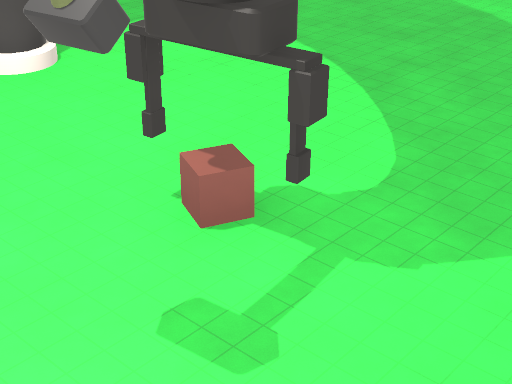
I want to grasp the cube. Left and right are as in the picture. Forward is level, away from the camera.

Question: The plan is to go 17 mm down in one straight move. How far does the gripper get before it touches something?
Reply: All the way
